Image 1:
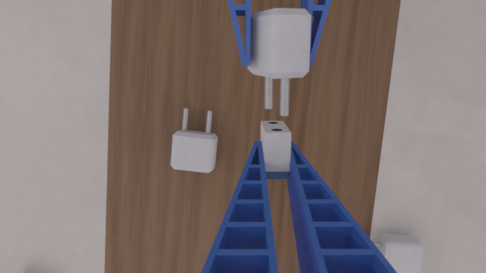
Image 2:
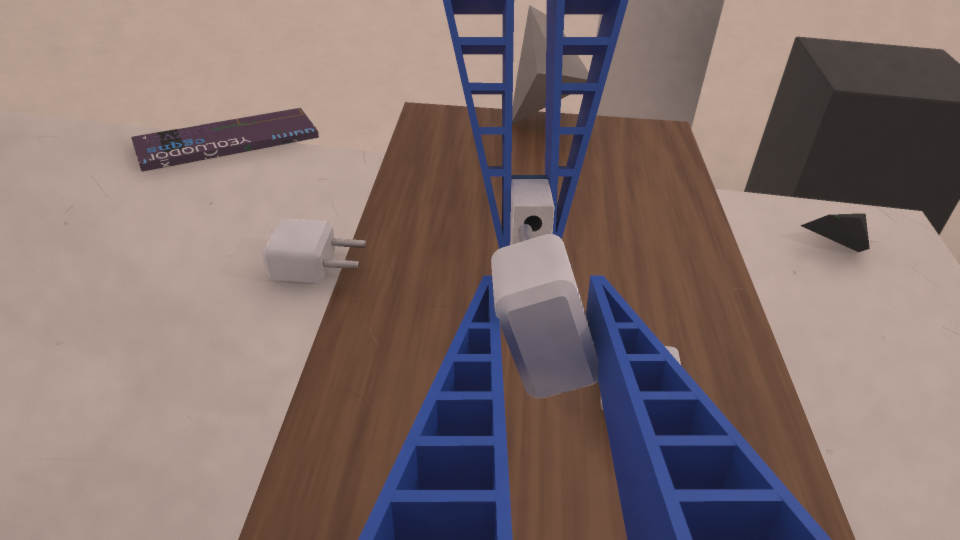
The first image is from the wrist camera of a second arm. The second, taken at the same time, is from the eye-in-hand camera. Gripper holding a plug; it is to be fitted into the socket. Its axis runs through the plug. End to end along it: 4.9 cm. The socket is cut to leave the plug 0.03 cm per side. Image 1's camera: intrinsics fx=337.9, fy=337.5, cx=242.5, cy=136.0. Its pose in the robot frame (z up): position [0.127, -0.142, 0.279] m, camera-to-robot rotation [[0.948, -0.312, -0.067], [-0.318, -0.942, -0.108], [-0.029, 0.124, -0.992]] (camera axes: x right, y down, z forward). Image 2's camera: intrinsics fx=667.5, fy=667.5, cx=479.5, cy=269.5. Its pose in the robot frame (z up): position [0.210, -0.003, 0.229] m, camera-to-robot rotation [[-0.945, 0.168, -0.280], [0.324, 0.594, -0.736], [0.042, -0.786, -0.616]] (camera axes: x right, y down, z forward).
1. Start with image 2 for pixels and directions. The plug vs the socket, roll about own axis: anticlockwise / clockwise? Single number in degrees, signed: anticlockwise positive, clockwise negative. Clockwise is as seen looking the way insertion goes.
19
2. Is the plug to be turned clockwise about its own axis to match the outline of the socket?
Yes
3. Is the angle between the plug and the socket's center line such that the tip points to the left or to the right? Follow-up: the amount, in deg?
Left, 1 degree
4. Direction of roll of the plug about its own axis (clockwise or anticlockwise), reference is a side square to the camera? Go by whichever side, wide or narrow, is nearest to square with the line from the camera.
Anticlockwise
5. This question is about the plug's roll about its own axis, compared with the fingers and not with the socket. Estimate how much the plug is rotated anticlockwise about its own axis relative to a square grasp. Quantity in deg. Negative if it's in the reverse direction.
19
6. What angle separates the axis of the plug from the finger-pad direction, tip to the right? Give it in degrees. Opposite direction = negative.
-1
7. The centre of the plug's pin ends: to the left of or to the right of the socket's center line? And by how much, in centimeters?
Right, 0.03 cm
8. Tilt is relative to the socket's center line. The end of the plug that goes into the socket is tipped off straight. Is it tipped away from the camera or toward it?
away
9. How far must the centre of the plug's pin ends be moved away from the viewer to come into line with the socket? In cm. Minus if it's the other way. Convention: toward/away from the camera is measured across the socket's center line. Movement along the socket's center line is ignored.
0.23
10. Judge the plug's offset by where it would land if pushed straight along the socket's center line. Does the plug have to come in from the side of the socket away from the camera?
No
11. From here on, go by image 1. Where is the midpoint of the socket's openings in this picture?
(274, 126)
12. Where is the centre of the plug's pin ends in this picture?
(275, 112)
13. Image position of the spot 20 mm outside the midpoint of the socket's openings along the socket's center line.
(275, 87)
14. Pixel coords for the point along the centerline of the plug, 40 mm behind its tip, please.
(277, 30)
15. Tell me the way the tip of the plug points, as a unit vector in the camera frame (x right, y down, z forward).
[0.01, 0.96, 0.27]
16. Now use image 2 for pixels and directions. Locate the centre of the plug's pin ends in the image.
(533, 255)
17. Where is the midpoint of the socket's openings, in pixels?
(531, 249)
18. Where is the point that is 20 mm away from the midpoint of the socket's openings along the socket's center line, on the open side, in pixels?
(536, 283)
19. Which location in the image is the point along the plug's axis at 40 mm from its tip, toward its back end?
(547, 328)
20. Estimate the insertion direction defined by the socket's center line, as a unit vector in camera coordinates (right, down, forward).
[0.00, -0.53, 0.85]
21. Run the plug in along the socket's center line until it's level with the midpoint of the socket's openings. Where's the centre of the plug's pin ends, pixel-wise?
(531, 243)
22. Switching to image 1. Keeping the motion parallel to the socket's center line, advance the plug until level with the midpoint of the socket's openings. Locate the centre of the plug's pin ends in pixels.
(275, 127)
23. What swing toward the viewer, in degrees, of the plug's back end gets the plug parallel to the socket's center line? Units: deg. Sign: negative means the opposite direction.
-3
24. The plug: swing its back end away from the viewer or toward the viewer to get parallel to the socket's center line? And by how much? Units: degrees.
Away, 3 degrees
